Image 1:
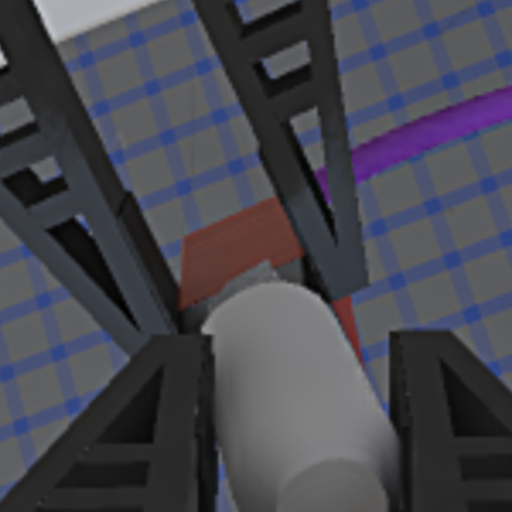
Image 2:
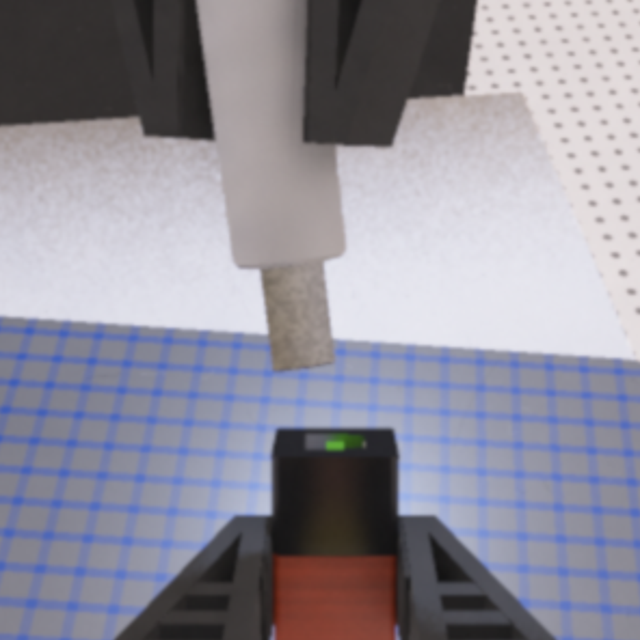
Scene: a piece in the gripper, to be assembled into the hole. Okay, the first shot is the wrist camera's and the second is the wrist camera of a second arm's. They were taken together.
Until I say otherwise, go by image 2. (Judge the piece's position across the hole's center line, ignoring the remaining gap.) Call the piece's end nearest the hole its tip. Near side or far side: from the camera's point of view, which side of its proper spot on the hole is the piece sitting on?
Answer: Near side
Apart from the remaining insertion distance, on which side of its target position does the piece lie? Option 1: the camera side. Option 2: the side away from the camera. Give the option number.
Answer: 1
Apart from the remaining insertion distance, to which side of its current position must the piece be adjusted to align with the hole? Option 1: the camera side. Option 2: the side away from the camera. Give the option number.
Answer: 2
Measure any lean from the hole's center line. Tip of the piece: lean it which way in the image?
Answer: Left
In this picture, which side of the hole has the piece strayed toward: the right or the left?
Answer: It has strayed toward the left.
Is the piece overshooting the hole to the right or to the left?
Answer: left
